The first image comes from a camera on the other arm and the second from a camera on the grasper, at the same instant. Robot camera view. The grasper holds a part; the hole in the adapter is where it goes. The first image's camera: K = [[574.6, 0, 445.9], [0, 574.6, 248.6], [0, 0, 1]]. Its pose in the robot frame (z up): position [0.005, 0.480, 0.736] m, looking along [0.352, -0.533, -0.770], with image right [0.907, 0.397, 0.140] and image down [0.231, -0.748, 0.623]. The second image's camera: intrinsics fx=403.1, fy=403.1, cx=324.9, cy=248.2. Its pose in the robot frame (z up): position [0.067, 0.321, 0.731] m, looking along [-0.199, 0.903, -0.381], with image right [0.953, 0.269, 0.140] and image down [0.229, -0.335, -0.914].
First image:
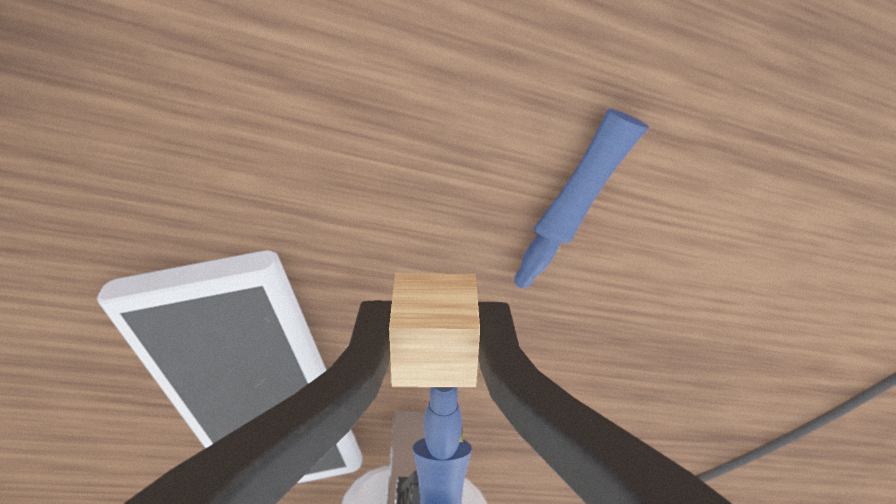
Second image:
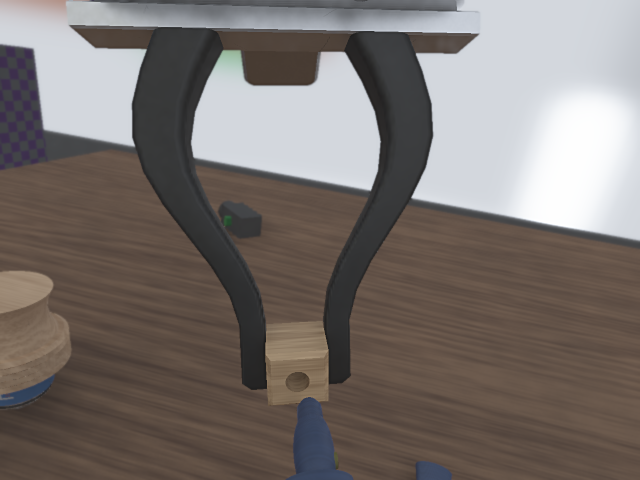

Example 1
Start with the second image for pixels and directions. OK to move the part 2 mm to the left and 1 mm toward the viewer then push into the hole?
Yes. It's already straight, so go ahead.
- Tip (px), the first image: [444, 384]
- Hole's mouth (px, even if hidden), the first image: [433, 360]
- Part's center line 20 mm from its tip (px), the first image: [442, 444]
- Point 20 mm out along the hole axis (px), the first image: [433, 425]
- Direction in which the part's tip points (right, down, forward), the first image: [0.02, -0.82, -0.57]
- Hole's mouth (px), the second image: [297, 382]
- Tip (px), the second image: [308, 404]
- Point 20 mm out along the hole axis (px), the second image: [302, 443]
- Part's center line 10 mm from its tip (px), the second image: [312, 436]
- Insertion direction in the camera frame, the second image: [-0.11, -0.33, 0.94]
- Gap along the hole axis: 8 mm
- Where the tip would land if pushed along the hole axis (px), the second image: [306, 383]
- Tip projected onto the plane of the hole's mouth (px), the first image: [444, 358]
